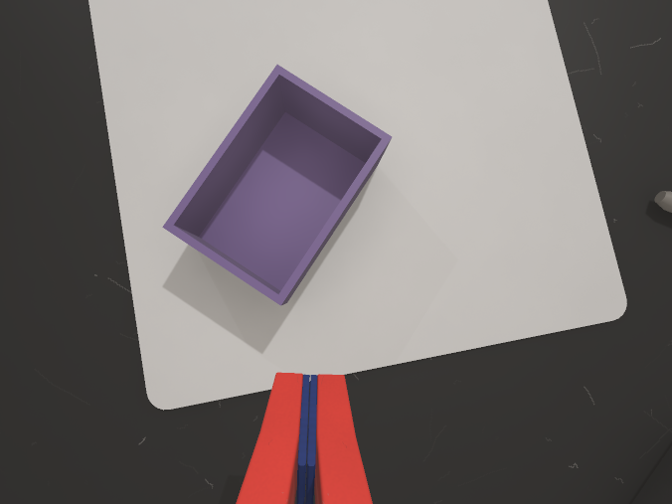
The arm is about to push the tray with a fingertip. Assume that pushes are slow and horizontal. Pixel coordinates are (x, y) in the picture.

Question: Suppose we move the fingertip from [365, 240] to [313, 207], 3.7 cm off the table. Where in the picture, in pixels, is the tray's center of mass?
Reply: [283, 194]

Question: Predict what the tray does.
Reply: It slides along with almost no turn.
